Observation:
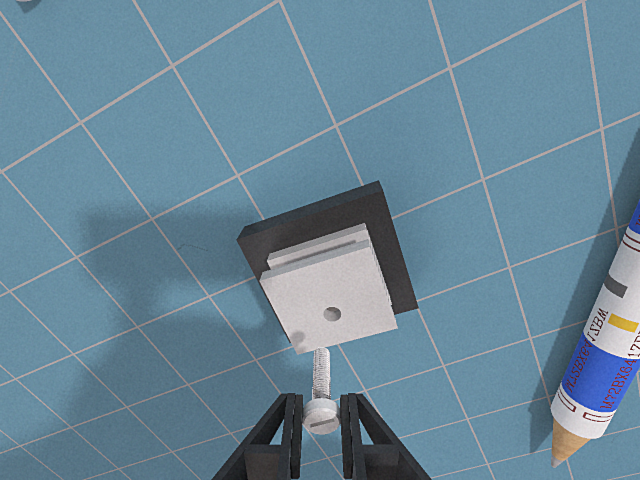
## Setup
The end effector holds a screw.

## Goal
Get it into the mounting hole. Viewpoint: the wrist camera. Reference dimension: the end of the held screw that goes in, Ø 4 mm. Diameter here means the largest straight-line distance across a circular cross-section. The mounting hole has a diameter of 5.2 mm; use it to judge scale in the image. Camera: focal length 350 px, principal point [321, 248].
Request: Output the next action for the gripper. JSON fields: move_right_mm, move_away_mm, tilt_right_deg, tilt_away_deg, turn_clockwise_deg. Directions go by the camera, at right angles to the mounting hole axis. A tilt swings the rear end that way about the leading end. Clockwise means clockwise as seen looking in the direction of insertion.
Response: {"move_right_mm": 2.5, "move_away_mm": -0.1, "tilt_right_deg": -2, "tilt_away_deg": 0, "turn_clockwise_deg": 0}
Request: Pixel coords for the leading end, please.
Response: [321, 352]
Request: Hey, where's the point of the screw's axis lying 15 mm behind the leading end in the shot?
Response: [321, 403]
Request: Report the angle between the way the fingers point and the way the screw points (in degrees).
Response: 0 deg
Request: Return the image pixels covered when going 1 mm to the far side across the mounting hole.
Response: 2.9
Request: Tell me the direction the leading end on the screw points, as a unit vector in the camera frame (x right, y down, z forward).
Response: [0.00, -0.44, 0.90]
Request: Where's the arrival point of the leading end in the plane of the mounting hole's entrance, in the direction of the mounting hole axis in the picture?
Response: [323, 314]
